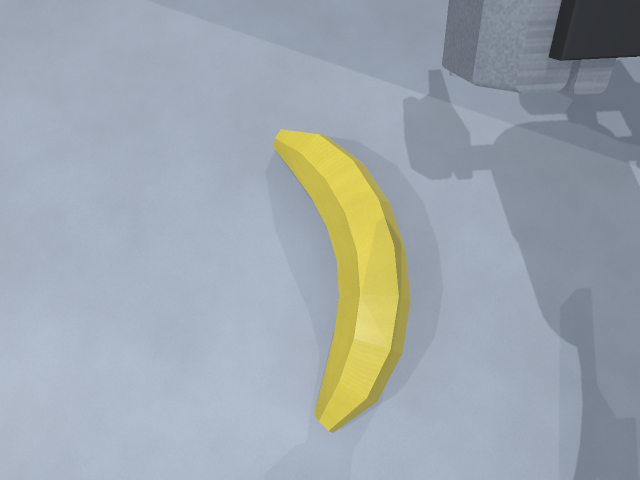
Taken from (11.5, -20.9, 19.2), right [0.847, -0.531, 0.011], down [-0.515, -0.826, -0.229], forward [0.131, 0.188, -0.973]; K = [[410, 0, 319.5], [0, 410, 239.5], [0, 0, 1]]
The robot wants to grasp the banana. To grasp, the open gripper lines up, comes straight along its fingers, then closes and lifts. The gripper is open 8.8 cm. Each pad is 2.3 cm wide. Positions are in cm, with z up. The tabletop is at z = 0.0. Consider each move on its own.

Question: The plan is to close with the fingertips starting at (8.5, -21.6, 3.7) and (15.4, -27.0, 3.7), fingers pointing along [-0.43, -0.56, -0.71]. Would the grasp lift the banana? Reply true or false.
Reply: false

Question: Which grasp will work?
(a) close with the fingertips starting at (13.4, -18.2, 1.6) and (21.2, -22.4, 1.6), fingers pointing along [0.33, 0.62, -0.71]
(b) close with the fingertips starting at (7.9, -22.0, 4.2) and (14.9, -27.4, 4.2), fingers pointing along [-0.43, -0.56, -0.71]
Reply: (a)

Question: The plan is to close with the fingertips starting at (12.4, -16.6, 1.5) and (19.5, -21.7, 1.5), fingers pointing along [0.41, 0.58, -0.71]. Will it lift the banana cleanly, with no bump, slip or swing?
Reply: Yes.

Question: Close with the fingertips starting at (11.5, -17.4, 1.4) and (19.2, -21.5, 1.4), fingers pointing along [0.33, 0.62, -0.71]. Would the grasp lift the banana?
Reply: Yes

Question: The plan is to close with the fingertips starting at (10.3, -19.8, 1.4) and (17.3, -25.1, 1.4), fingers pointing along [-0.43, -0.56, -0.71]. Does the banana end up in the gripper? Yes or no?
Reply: Yes

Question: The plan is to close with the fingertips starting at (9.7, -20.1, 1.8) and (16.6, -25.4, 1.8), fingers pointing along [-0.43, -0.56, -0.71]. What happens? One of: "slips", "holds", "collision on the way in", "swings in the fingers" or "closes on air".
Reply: holds

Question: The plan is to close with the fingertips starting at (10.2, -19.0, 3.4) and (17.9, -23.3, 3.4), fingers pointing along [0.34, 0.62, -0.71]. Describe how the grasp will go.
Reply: It slips out as the fingers close.

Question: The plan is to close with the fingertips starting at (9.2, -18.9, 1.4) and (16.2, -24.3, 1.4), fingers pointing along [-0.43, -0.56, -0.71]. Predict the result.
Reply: It's held firmly, and lifts cleanly.
